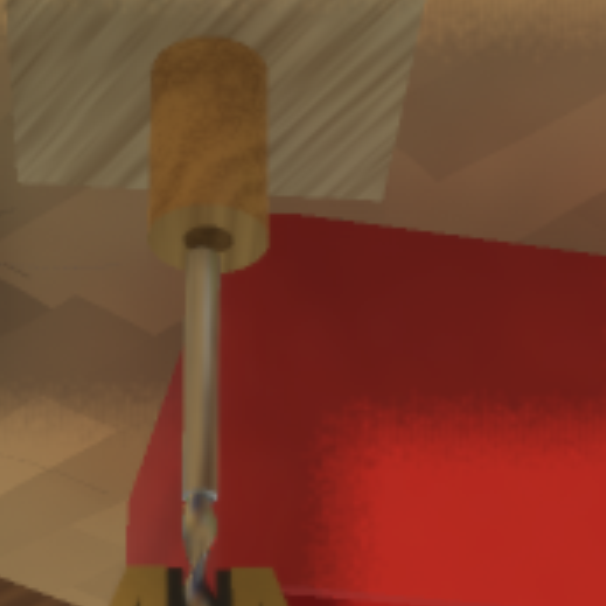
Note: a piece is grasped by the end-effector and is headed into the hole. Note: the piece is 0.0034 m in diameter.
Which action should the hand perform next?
It's lined up and straight, so slide it straight in.
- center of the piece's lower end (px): (202, 254)
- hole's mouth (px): (208, 240)
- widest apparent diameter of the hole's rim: 50 px
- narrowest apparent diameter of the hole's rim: 28 px
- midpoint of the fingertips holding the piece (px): (199, 586)
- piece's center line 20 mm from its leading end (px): (200, 435)
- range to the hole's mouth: 20.8 cm
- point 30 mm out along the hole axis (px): (205, 515)
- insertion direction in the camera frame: [-0.01, -0.94, 0.35]
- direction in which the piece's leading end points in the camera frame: [-0.01, -0.94, 0.35]
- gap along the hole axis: 0.15 cm
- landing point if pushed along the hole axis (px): (203, 241)
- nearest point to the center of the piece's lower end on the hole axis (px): (208, 252)
